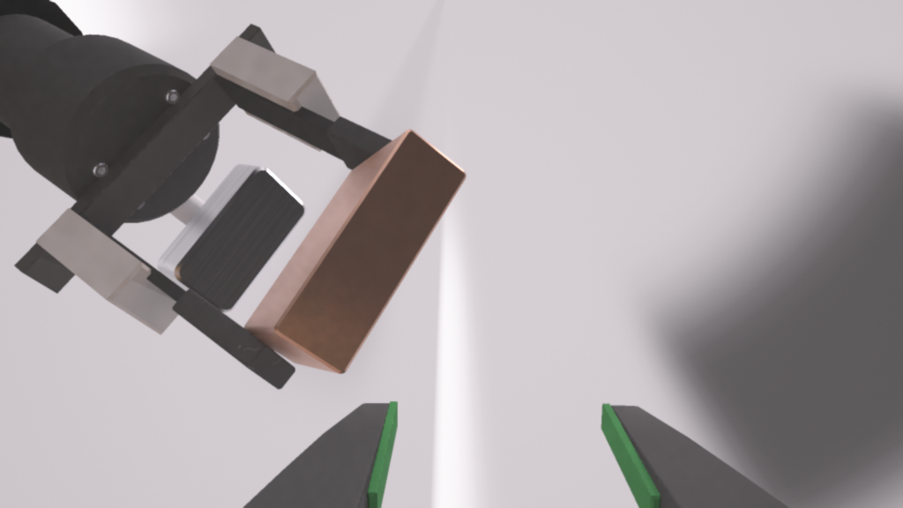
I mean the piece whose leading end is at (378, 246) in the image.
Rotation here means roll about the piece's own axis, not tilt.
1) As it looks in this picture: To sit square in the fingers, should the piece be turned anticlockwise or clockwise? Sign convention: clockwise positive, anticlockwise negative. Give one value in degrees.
5
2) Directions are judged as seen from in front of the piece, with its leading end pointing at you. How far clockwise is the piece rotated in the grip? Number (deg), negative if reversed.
-5
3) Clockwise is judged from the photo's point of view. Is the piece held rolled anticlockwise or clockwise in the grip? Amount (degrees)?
5° anticlockwise
